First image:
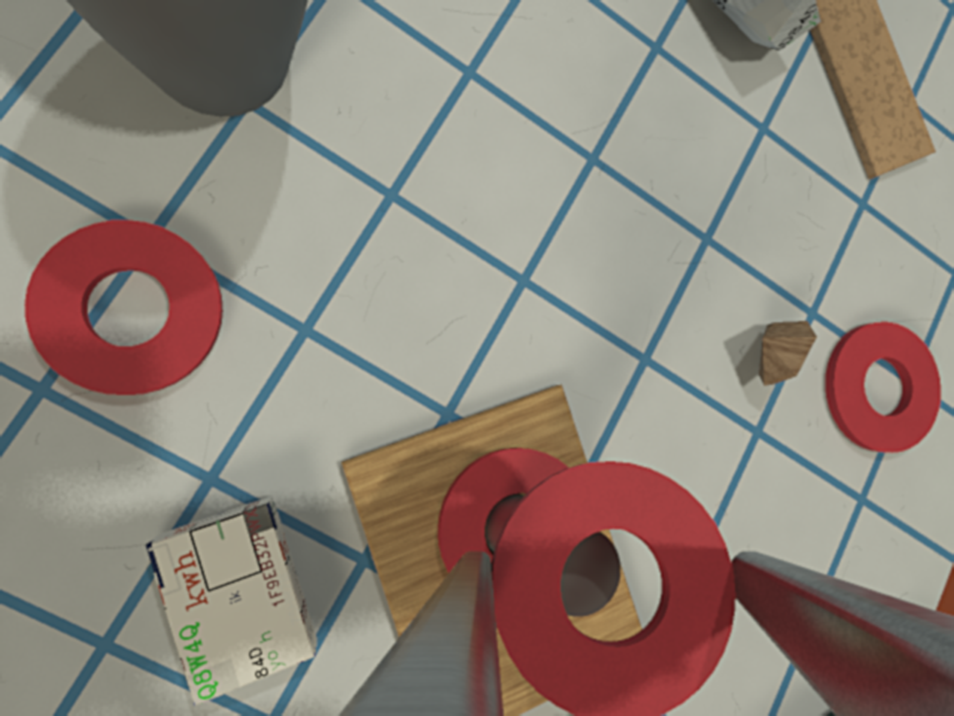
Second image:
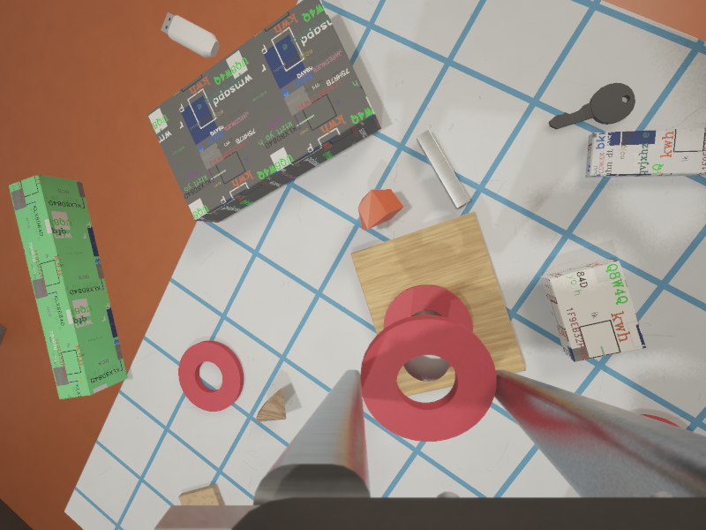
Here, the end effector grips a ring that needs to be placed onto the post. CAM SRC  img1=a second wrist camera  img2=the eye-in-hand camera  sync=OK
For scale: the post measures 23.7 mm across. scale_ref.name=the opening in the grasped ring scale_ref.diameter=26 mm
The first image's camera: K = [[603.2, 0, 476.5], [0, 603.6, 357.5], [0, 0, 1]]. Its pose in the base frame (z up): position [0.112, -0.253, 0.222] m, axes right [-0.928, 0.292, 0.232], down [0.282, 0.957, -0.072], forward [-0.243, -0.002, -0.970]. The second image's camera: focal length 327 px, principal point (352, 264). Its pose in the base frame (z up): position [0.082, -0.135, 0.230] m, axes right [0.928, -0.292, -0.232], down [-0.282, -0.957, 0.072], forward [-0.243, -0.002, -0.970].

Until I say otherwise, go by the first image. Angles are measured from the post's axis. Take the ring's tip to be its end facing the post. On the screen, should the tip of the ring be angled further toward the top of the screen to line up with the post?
Yes
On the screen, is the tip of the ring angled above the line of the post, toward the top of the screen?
No
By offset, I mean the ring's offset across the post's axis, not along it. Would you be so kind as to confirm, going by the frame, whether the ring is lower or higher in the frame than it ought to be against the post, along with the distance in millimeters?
Higher, 1.9 mm
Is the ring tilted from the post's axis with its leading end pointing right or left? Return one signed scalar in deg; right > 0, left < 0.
9
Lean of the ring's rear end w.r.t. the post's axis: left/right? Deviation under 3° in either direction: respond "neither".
left
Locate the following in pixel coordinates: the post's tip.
(580, 571)
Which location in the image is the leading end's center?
(608, 583)
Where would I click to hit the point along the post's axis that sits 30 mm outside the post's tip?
(634, 608)
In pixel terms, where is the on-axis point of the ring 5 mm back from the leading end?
(614, 586)
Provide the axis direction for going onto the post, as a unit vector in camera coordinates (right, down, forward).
[-0.23, 0.07, 0.97]
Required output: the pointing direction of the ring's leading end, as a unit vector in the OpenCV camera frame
[-0.08, 0.20, 0.98]
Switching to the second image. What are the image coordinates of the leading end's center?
(425, 376)
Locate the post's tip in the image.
(425, 358)
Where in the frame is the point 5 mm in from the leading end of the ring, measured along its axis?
(427, 382)
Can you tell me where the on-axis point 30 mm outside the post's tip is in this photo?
(424, 384)
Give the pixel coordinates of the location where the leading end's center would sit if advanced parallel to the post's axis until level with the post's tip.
(425, 362)
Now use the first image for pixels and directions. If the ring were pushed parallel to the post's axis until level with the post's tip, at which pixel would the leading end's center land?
(580, 564)
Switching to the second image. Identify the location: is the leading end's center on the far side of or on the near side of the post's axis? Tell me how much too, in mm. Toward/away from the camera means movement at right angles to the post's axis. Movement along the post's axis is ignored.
far side, 1.9 mm
